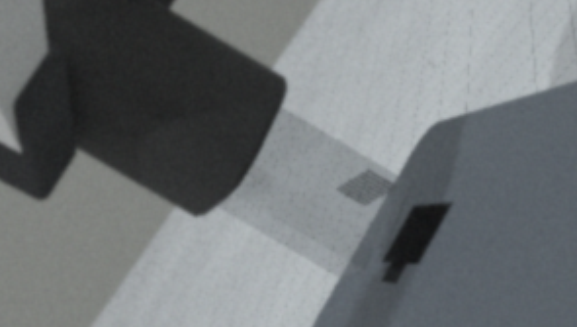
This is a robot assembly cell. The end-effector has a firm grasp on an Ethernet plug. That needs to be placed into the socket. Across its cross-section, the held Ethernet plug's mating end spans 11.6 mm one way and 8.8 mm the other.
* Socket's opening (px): [415, 233]
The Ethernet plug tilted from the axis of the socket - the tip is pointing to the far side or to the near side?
Far side
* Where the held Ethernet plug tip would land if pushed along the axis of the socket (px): [407, 248]
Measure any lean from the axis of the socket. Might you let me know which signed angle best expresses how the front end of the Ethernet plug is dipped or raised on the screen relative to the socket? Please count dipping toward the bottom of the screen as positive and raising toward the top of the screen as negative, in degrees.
-2°
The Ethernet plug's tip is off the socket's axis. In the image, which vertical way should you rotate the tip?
Down
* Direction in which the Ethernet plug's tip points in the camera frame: [0.86, 0.51, 0.04]
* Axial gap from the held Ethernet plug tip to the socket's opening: 3.9 mm
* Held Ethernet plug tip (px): [374, 227]
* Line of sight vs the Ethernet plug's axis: 73 degrees
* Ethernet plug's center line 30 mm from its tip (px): [112, 73]
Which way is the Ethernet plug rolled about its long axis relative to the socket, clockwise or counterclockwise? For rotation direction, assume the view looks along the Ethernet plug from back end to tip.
Counterclockwise
